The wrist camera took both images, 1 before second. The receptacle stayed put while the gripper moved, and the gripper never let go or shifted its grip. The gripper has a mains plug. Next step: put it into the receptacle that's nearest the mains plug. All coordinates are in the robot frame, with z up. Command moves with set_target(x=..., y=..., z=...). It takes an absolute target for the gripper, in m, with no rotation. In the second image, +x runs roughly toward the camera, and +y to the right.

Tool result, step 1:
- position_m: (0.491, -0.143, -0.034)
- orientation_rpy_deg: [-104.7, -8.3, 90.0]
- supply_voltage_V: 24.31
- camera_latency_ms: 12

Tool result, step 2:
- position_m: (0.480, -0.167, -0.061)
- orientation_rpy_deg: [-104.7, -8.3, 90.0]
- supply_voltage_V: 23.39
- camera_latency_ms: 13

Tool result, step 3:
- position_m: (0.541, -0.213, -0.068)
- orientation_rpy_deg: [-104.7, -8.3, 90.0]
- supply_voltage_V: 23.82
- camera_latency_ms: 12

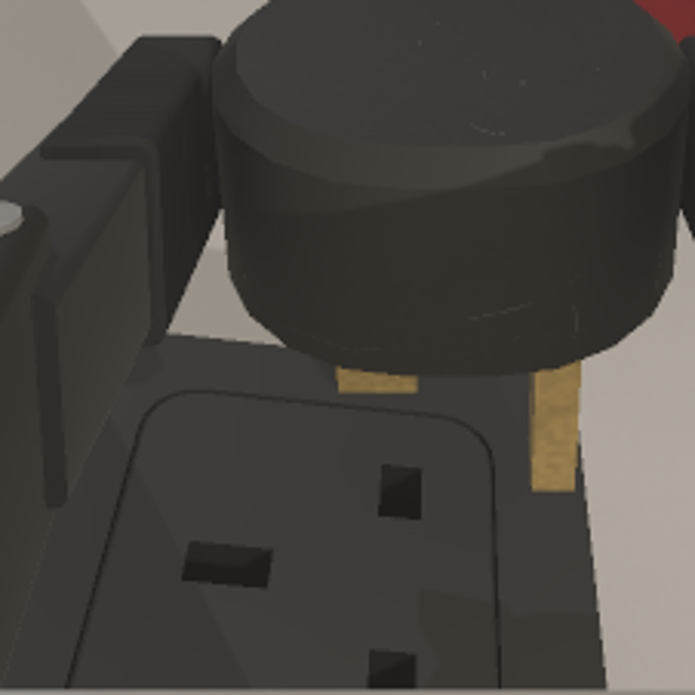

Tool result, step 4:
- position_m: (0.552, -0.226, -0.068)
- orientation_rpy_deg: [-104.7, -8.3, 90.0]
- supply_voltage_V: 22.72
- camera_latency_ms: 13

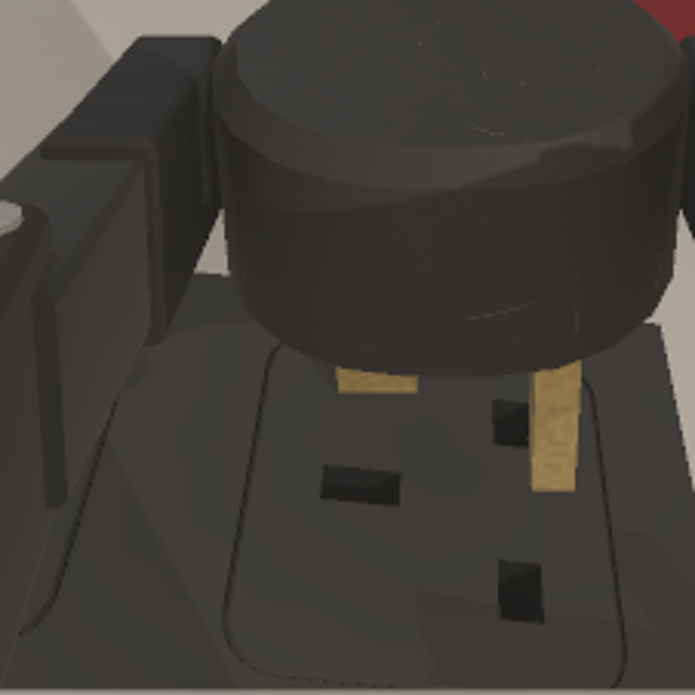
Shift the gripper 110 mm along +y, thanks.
set_target(x=0.552, y=-0.116, z=-0.068)
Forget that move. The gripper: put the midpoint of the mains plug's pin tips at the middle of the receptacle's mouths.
set_target(x=0.552, y=-0.226, z=-0.084)
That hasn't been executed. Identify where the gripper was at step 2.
(0.480, -0.167, -0.061)
